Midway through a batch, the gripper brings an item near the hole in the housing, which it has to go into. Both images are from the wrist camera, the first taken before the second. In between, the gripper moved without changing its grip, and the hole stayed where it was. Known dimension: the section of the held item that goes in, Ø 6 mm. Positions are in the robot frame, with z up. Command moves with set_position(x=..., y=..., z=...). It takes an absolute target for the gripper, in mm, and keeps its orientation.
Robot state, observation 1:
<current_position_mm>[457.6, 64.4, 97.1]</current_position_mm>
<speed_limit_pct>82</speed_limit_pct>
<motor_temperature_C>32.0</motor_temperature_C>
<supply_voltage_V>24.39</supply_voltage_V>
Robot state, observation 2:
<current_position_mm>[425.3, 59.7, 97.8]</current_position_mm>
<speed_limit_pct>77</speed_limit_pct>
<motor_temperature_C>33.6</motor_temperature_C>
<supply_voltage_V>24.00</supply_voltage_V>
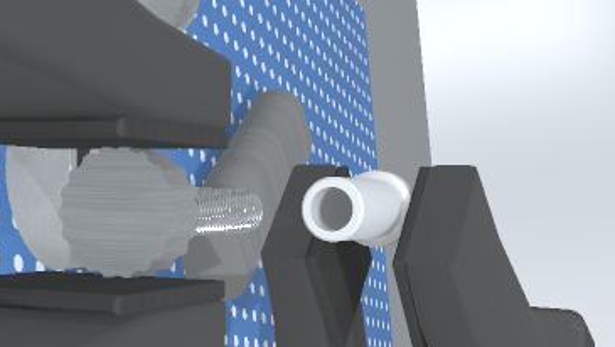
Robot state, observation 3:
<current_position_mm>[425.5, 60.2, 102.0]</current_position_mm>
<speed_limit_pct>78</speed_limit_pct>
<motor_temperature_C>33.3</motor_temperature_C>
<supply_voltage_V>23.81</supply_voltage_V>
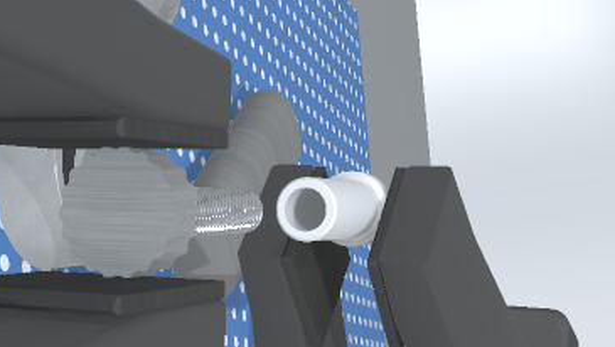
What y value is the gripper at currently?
60.2
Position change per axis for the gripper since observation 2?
[0.2, 0.5, 4.2]
